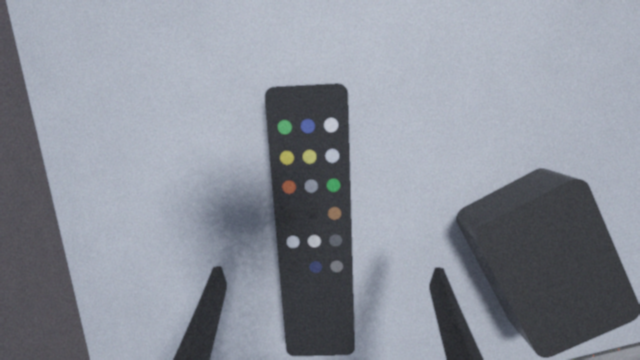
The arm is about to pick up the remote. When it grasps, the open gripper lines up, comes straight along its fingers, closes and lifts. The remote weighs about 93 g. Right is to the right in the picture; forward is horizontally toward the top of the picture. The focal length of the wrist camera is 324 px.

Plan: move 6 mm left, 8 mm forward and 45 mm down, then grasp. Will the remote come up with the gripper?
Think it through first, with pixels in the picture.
Open fingertips: (236, 221) and (397, 222)
Their height above the table: 11 mm
Way in: clear.
The fingers overlap it by 11 mm from their tips.
Width at the pads: 42 mm
Once gripped, the pads press on it head-on.
Weight: about 93 g
Center of mass: (314, 228)
The pads can hold that.
Answer: Yes

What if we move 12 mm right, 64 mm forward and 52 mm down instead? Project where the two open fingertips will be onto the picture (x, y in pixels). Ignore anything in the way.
(267, 122) and (433, 121)

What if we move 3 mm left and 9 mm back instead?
(219, 292) and (423, 293)

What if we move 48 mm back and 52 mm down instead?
(254, 301) and (399, 302)

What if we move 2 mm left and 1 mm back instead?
(221, 278) and (427, 279)

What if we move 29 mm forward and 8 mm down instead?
(226, 208) and (432, 208)
